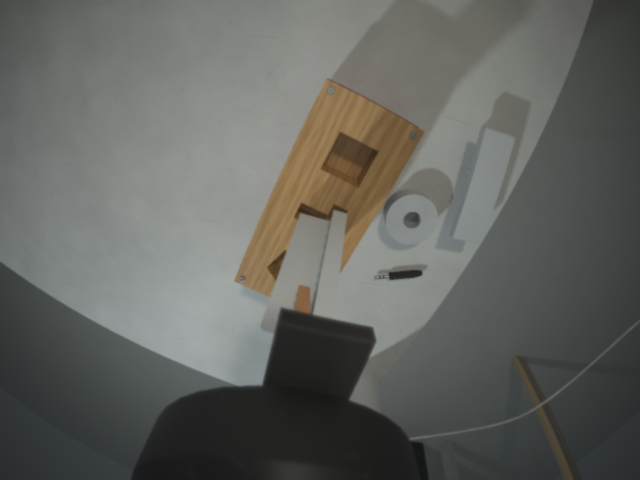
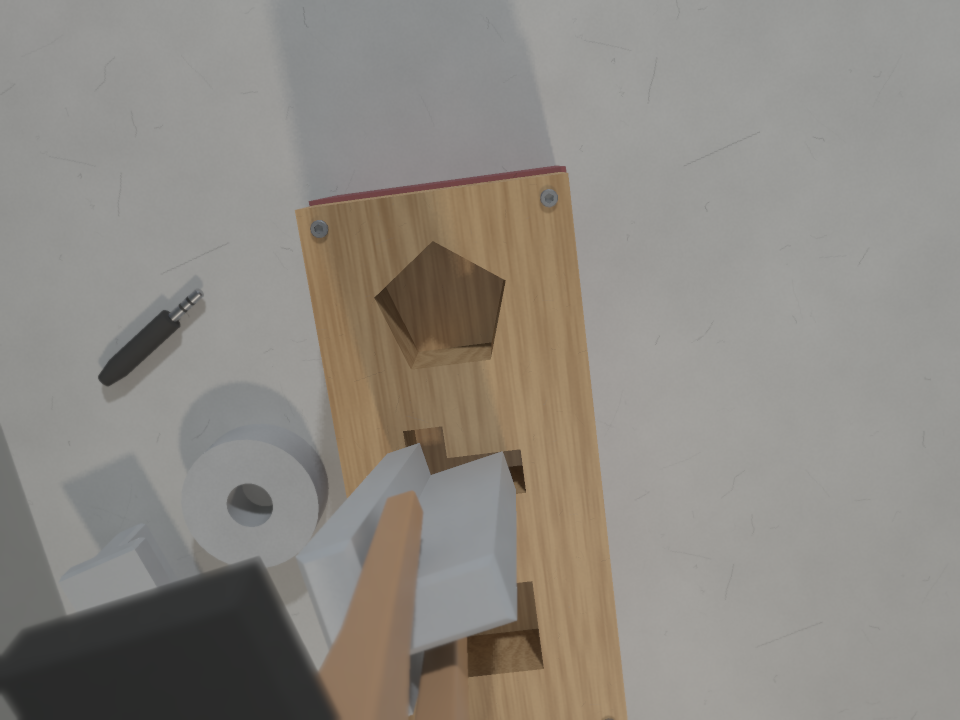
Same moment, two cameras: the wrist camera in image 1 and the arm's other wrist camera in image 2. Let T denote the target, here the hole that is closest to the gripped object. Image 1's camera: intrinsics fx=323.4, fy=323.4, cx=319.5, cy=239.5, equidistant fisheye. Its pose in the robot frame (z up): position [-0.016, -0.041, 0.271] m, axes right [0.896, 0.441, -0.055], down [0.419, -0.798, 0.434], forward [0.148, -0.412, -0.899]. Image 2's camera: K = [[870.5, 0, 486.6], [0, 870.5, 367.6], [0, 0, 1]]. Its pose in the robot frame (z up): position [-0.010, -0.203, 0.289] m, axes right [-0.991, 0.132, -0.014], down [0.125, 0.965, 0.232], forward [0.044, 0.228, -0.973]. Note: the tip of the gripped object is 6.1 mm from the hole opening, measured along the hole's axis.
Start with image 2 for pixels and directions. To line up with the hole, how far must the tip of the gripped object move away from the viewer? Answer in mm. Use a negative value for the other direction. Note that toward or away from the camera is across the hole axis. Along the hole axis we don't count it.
-1
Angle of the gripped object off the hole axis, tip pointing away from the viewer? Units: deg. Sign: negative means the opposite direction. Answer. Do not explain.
9
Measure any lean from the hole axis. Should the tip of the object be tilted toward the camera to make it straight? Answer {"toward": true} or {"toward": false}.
{"toward": true}
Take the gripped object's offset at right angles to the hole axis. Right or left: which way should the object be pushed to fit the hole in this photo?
It should be pushed to the right.
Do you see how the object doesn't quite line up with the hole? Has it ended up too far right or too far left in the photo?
It's ended up too far left.
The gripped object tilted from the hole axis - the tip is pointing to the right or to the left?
Right
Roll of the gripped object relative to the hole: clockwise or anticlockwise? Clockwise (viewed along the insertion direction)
Anticlockwise
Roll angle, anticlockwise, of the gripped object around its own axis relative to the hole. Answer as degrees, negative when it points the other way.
12
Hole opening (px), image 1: (317, 219)
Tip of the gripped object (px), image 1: (320, 224)
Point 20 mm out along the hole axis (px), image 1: (315, 231)
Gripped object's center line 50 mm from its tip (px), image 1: (308, 273)
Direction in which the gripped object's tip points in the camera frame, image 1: [0.13, -0.56, 0.82]
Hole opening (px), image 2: (467, 477)
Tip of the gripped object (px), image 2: (457, 487)
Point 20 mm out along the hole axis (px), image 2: (464, 506)
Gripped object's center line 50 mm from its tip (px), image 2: (441, 536)
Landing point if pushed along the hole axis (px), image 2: (458, 478)
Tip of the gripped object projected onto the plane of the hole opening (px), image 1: (320, 221)
